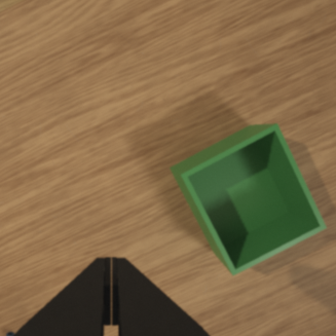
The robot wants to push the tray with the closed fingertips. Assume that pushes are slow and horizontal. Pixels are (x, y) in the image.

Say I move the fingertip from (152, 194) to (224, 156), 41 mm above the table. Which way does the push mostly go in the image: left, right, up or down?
right

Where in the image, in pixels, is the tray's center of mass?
(239, 194)

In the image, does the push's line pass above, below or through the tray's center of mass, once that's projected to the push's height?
Above it

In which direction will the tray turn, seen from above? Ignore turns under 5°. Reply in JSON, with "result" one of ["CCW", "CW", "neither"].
{"result": "CW"}
